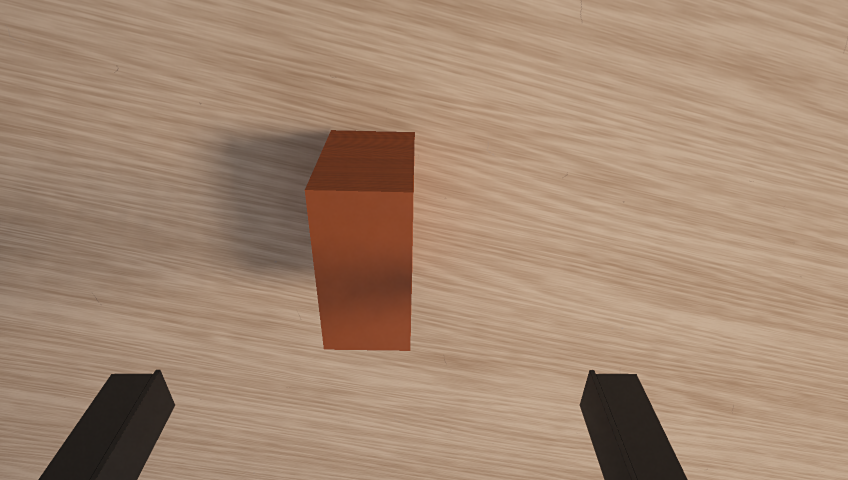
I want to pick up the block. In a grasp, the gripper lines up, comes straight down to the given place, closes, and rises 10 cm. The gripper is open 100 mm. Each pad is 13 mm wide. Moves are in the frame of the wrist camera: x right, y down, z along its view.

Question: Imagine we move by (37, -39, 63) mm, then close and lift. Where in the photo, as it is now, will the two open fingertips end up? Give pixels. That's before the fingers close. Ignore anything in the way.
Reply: (357, 231) and (626, 232)

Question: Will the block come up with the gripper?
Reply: No.
